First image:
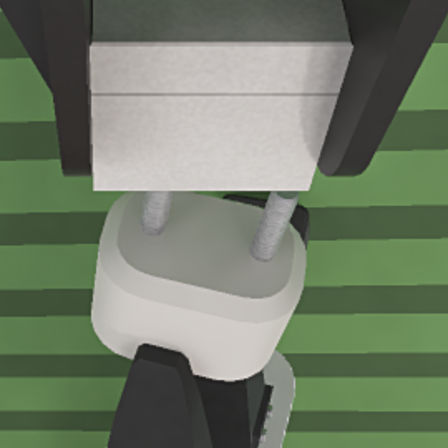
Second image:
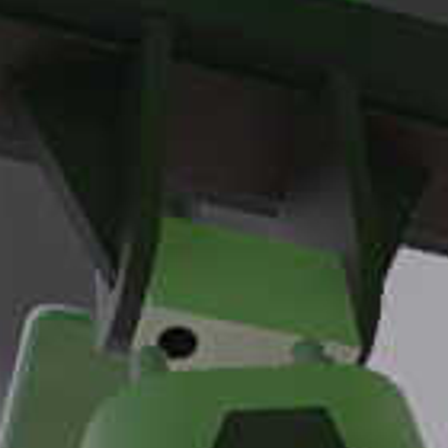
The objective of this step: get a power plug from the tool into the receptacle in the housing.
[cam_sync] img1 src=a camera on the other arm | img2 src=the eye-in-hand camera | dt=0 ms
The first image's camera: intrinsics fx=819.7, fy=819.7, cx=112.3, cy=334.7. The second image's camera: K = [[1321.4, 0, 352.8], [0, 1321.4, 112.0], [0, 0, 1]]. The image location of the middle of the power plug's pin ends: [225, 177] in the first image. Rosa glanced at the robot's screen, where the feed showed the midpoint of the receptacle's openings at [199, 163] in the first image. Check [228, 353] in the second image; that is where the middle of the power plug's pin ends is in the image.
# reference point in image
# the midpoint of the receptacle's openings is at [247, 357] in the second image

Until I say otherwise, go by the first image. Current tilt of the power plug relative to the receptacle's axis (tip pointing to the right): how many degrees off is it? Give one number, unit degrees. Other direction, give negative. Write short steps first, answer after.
Tip at [225, 177]
30 mm back along its center line: [192, 288]
If it were straight, that would be at [206, 286]
The difference has a component of 13.4 px to the left
At about 5.44 px/mm, that's 13.4 / 5.44 = 2.5 mm
Its back end leans asin(2.5 / 30) = 5° that way, so its tip points to the right
Answer: 5
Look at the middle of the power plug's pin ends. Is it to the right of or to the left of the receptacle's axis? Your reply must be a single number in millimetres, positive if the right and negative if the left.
4.0
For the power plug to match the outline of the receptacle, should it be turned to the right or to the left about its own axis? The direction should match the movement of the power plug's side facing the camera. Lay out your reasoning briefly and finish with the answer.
Across its tip, its midline runs from [151, 160] to [299, 194]
Matched to the receptacle, that would run from [150, 172] to [299, 181]
So it's rolled about 13° to the left
Answer: right
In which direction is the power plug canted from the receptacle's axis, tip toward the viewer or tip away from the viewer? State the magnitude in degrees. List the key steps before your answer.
Tip at [225, 177]
30 mm back along its center line: [192, 288]
If it were straight, that would be at [206, 286]
The difference has a component of 4.5 px toward the viewer
At about 4.49 px/mm, that's 4.5 / 4.49 = 1.0 mm
Its back end leans asin(1.0 / 30) = 2° that way, so its tip points away from the viewer
Answer: 2 deg away
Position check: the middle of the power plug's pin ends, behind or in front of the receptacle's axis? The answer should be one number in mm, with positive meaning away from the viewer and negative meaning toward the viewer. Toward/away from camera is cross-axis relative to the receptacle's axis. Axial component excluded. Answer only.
8.8
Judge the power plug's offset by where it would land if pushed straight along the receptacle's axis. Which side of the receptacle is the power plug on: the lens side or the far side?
the far side
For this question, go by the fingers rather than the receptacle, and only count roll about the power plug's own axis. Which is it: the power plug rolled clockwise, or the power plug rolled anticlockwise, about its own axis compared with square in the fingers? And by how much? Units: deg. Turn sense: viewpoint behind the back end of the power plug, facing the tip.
6 deg clockwise
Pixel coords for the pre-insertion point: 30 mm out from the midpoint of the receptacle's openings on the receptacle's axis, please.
[182, 287]
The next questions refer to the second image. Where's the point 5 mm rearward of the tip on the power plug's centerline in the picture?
[233, 380]
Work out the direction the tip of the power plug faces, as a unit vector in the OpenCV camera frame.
[-0.20, -0.47, 0.86]
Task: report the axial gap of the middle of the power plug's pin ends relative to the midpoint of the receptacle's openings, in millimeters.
11.7
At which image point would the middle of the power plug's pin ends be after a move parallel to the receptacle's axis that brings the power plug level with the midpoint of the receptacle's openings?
[224, 299]
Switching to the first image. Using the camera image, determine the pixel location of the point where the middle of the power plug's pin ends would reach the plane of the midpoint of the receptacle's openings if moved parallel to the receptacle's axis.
[235, 121]
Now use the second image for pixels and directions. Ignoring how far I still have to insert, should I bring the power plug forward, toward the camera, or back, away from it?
I should bring it back.
